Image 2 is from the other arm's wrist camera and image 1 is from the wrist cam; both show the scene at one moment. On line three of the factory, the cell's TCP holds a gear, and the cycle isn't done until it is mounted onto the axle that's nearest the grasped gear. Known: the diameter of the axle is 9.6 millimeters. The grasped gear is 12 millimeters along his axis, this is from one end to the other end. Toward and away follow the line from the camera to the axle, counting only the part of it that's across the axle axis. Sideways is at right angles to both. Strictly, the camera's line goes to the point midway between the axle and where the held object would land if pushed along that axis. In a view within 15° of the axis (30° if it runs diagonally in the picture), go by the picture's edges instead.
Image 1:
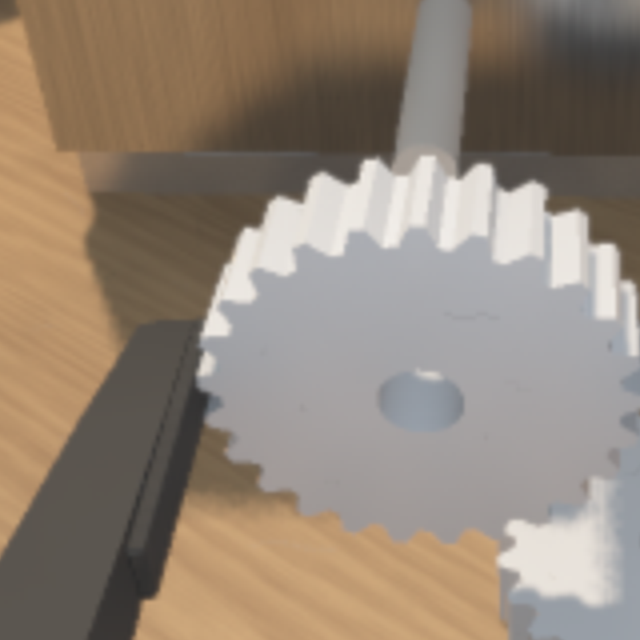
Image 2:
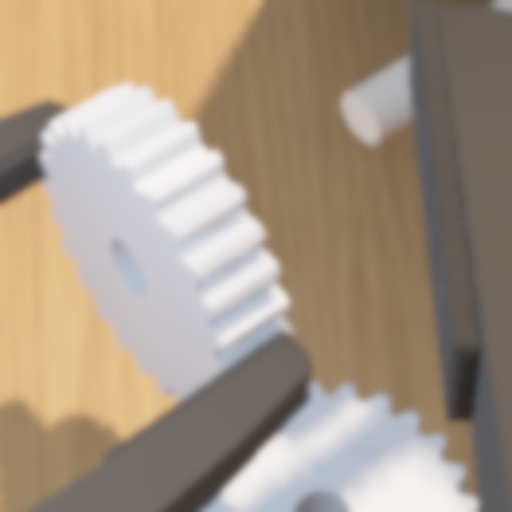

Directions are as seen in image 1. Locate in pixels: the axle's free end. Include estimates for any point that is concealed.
(424, 171)

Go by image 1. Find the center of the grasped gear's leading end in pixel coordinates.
(430, 328)

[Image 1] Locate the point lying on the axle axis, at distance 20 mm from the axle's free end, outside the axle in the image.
(413, 258)

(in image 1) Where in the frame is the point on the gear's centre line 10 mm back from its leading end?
(422, 388)

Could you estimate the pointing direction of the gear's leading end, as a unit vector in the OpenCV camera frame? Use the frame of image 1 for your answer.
[0.03, -0.60, 0.80]

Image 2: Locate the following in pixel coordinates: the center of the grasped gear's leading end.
(192, 229)

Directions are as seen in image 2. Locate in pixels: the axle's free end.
(360, 118)

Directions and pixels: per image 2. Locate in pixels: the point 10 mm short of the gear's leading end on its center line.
(140, 260)

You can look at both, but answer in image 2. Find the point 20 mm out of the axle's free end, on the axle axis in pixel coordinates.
(270, 175)

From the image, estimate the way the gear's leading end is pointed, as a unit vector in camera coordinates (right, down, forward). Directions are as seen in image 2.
[0.80, -0.39, 0.46]

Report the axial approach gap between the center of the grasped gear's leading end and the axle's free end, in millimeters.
39.2 mm

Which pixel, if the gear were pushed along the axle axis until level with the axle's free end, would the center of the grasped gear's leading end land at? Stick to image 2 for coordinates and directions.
(377, 112)

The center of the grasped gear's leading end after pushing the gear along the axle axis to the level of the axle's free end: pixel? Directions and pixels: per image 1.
(449, 144)

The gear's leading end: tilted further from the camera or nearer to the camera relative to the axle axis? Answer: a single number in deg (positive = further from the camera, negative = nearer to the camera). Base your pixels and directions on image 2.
-1

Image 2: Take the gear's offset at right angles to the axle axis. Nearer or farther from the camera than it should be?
nearer

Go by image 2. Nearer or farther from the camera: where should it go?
farther

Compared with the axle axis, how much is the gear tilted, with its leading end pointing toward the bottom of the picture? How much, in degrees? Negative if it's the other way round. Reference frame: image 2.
1
